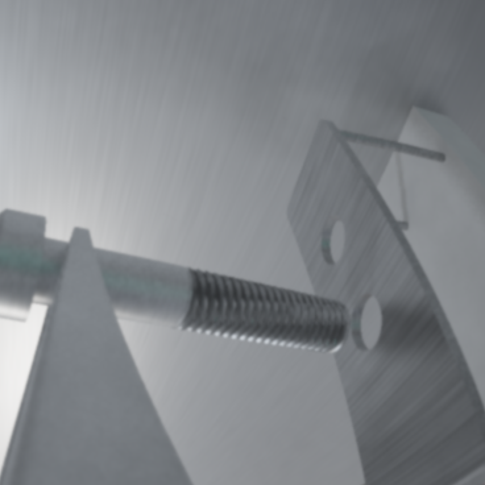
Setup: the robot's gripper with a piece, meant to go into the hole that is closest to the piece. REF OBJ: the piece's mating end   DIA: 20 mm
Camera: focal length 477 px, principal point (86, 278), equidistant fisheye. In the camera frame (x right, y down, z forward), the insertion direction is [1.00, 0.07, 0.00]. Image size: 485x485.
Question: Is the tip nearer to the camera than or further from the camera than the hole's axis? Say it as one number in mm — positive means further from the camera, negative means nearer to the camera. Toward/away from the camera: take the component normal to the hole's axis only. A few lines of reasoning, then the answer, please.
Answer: Tip at (333, 326), hole at (365, 322)
Gap along the axis ≈ 10.8 mm
Pushed straight in, it lands at (357, 327)
Its miss has a component of 7.9 px further from the camera
Scale that way ≈ 1.4 px/mm
Offset = 7.9 / 1.4 = 5.6 mm
=> 5.6
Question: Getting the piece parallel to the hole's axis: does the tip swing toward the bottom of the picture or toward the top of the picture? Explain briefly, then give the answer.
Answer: Tip at (333, 326)
50 mm back along its center line: (218, 304)
If it were straight, that would be at (205, 320)
The difference has a component of 16.1 px toward the top of the picture
At about 3.04 px/mm, that's 16.1 / 3.04 = 5.3 mm
Its rear end leans asin(5.3 / 50) = 6° that way, so its tip points toward the bottom of the picture
=> up
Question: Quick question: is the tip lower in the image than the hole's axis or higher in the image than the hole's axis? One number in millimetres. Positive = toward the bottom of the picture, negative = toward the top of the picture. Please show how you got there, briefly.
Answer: Tip at (333, 326), hole at (365, 322)
Gap along the axis ≈ 10.8 mm
Pushed straight in, it lands at (357, 327)
Its miss has a component of 5.7 px toward the bottom of the picture
Scale that way ≈ 2.72 px/mm
Offset = 5.7 / 2.72 = 2.1 mm
=> 2.1
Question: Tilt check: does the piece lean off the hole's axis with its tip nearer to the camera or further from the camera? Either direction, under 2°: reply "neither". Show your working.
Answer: If it were straight, the piece would be seen about 60° from end-on
It's seen about 48° from end-on
Its rear end leans 60 - 48 = 12° nearer to the camera, so its tip points further from the camera
=> further
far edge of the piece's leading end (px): (318, 325)
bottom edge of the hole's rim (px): (363, 351)
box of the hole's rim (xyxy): [351, 293, 381, 351]
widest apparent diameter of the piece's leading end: 49 px
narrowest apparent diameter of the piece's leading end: 31 px
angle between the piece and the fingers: 90°
